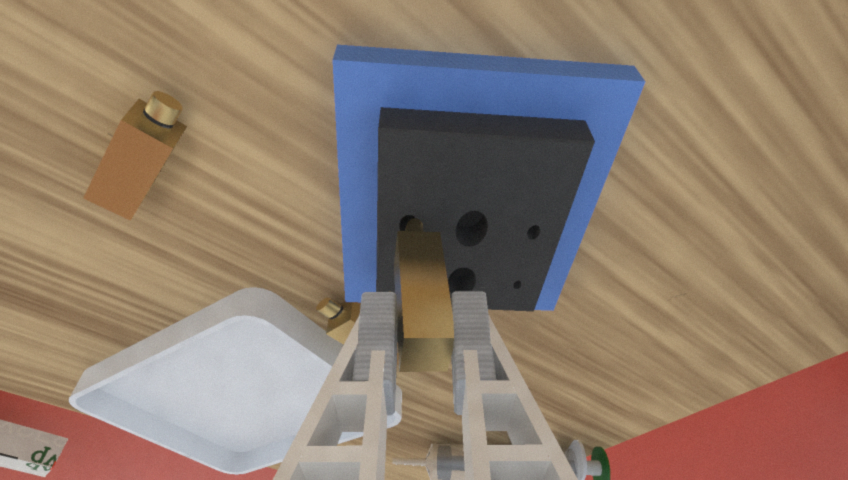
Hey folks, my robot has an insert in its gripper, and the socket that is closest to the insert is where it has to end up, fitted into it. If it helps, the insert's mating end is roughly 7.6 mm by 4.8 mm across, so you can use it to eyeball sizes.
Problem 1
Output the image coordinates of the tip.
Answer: (414, 227)
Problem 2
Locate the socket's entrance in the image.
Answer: (408, 226)
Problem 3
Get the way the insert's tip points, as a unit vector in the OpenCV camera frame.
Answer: [-0.08, -0.69, 0.72]
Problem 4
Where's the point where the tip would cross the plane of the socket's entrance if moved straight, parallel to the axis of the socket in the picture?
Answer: (414, 227)
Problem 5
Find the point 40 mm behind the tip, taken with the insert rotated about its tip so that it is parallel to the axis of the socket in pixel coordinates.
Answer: (412, 351)
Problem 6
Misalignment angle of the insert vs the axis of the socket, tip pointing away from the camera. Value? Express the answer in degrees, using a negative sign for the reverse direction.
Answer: 0
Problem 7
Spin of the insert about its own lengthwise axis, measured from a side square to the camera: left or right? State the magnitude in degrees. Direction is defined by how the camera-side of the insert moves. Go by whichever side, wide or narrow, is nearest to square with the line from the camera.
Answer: right, 10 deg
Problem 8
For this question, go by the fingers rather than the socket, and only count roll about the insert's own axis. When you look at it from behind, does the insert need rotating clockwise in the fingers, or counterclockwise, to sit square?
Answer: counterclockwise
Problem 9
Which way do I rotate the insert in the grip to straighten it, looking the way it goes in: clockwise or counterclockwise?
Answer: counterclockwise
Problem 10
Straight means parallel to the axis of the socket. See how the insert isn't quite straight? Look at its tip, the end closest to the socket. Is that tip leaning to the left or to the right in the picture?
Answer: Left
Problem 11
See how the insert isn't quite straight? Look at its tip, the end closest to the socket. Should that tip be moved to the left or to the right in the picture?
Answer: Right
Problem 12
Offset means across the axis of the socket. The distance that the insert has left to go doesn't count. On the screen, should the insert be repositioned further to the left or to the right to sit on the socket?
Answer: It should be repositioned further to the left.
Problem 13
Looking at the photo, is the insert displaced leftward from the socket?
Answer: No
